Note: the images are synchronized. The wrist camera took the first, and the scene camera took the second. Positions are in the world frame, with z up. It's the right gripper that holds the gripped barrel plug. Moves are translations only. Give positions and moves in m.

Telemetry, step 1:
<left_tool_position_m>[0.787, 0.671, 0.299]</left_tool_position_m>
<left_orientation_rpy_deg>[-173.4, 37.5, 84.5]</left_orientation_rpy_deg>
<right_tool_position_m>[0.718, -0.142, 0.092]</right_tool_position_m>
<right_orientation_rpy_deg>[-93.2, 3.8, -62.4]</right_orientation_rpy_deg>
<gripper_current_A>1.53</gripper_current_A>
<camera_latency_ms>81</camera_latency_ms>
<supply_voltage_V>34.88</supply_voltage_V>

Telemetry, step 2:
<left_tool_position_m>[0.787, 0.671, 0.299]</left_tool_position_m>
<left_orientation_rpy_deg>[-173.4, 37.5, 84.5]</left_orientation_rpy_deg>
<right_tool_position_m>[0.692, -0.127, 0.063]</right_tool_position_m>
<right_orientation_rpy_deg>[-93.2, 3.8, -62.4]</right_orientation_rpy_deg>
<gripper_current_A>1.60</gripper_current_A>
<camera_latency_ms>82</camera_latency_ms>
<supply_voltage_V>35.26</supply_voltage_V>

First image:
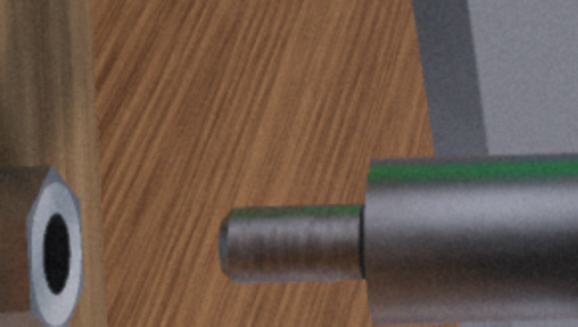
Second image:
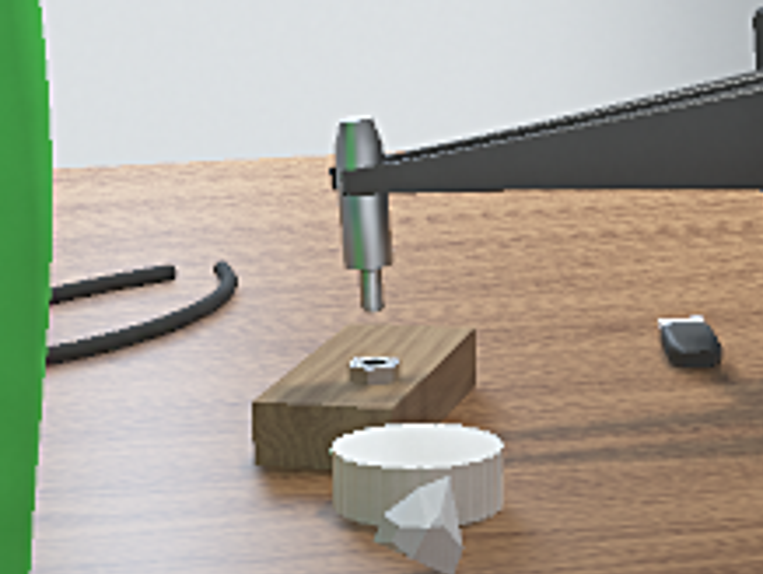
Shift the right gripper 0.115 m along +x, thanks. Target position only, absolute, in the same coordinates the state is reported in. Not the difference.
[0.807, -0.127, 0.063]
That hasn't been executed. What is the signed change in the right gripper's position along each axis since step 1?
[-0.026, 0.015, -0.029]
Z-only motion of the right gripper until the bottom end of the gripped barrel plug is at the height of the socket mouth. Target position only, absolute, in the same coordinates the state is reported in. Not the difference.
[0.692, -0.127, 0.051]
